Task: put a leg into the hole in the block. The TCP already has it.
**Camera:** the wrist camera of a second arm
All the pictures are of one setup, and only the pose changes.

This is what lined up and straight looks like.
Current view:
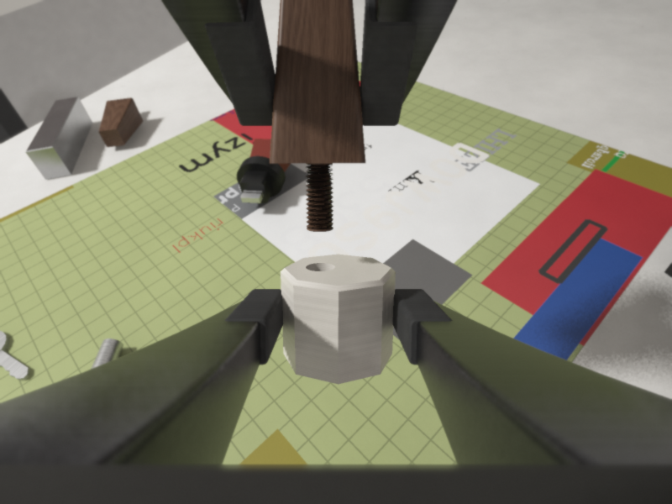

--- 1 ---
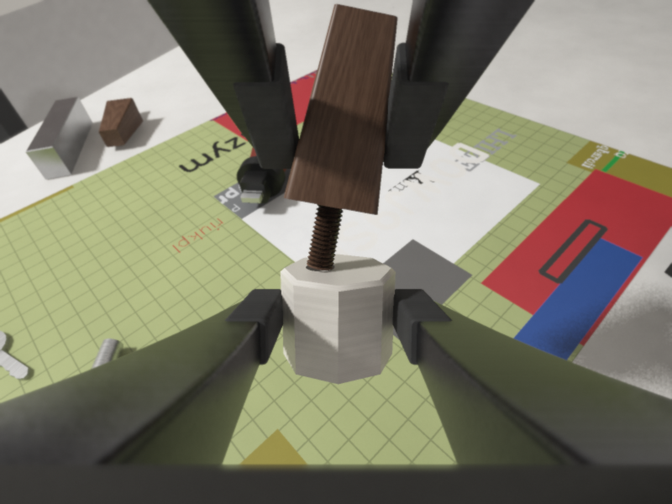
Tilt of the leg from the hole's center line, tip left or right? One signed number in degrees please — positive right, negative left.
-10
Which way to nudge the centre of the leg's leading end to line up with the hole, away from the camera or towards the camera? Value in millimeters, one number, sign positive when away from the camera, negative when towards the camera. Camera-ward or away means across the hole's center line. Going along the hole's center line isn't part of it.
2.2
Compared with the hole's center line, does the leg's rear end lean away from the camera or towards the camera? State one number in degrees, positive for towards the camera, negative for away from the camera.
-1
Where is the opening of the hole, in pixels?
(320, 267)
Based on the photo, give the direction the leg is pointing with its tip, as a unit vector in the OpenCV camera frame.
[-0.18, 0.96, 0.23]
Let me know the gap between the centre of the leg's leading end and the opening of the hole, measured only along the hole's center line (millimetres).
0.8 mm

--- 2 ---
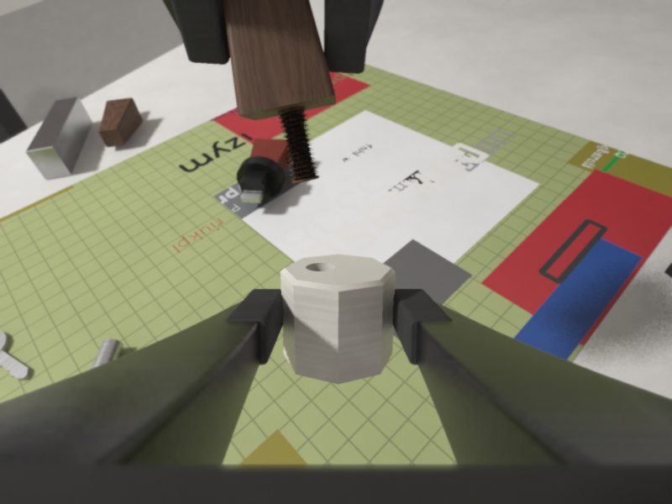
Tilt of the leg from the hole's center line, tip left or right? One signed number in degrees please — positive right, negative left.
11
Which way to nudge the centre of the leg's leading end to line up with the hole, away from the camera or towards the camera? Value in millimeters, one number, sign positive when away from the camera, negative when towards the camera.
0.1
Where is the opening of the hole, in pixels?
(320, 267)
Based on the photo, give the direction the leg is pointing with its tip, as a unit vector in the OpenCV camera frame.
[0.19, 0.95, 0.25]
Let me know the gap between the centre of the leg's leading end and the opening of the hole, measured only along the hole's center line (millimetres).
25.3 mm

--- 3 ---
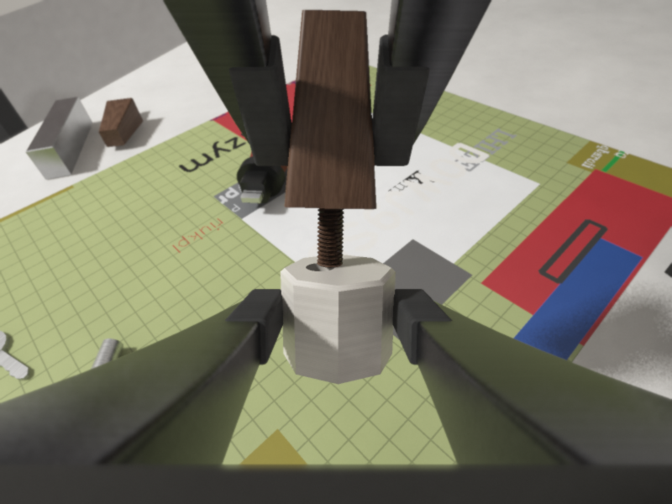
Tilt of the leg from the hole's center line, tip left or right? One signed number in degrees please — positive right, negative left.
-1
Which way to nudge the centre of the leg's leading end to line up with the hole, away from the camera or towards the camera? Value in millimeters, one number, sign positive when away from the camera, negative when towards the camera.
-2.2
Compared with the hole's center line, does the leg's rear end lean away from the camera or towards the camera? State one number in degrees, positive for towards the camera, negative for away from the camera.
2
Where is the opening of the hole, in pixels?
(320, 267)
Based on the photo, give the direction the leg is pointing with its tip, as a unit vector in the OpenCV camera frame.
[-0.02, 0.96, 0.29]
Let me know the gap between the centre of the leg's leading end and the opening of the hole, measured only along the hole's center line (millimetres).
0.3 mm
